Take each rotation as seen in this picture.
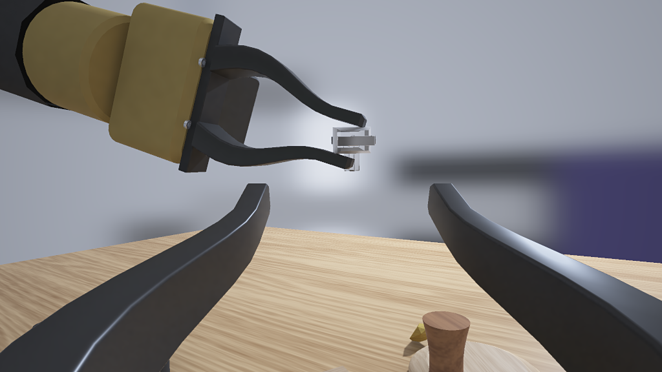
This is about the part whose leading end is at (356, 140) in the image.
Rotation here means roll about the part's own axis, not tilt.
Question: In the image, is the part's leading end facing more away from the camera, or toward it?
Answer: toward

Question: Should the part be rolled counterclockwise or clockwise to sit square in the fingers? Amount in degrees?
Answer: 18 deg clockwise

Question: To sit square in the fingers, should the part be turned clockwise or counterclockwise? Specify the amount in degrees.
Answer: 18 deg clockwise
